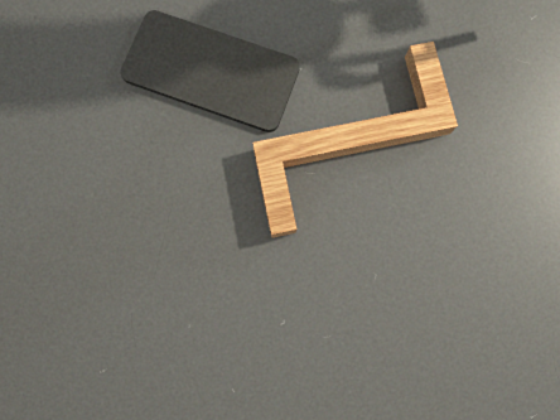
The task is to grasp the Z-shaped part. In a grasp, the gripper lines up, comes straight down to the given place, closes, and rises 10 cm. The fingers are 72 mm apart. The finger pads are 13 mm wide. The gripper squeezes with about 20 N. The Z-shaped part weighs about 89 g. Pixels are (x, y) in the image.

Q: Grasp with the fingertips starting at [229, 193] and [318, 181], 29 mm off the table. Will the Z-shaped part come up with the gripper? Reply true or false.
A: false
